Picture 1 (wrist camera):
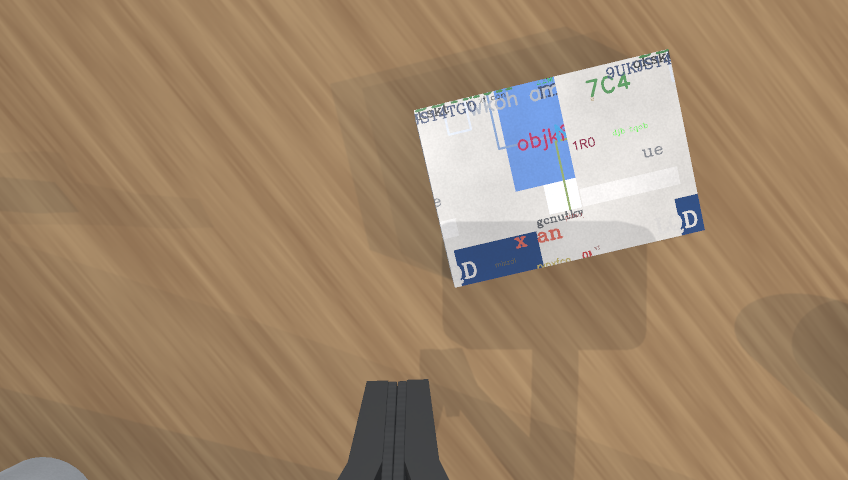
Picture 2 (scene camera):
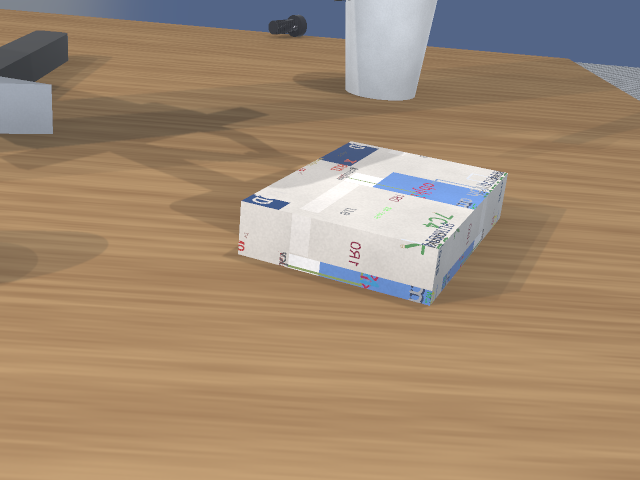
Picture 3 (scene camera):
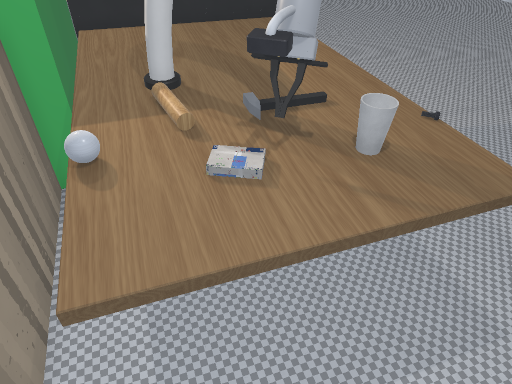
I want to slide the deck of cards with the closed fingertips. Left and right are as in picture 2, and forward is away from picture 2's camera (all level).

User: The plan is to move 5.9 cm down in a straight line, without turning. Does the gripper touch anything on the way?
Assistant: No.
